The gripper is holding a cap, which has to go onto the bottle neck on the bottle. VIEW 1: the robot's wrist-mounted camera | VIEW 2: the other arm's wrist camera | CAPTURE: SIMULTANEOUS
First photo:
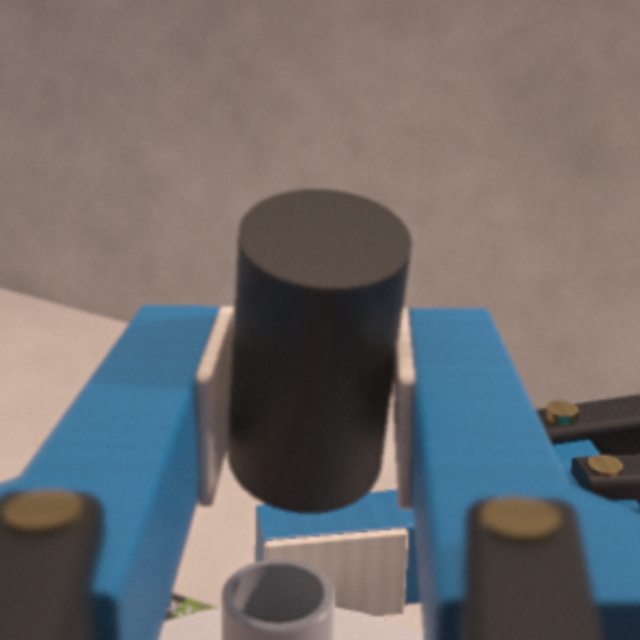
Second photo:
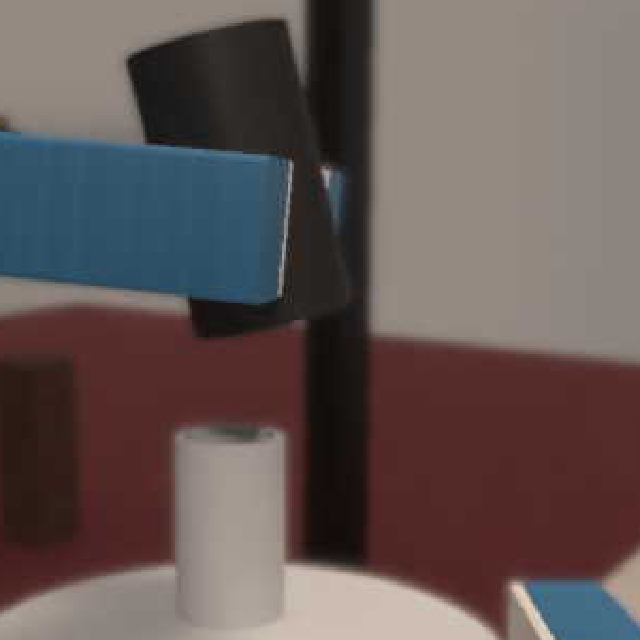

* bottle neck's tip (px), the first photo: (278, 592)
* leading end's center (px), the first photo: (304, 456)
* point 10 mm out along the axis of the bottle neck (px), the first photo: (279, 500)
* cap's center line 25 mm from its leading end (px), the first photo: (324, 244)
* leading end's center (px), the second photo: (273, 319)
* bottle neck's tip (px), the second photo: (229, 434)
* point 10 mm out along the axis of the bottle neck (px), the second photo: (229, 333)
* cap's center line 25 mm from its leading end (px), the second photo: (208, 51)
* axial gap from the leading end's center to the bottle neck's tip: 11.7 mm
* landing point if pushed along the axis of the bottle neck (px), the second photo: (273, 441)
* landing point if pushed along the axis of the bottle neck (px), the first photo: (302, 561)
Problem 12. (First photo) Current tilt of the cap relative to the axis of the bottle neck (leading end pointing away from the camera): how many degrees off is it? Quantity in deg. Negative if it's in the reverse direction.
13.4
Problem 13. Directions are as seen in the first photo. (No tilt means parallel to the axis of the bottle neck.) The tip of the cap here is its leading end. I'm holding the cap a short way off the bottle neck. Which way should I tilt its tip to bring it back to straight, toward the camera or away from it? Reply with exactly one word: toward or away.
toward
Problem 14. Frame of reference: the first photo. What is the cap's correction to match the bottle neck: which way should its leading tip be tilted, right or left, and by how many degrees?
Right, 3.0 degrees
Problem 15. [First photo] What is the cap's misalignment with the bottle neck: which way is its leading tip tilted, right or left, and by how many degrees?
Left, 3.0 degrees
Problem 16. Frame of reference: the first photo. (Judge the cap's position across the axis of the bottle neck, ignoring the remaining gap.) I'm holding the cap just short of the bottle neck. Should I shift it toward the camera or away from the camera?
I should shift it toward the camera.
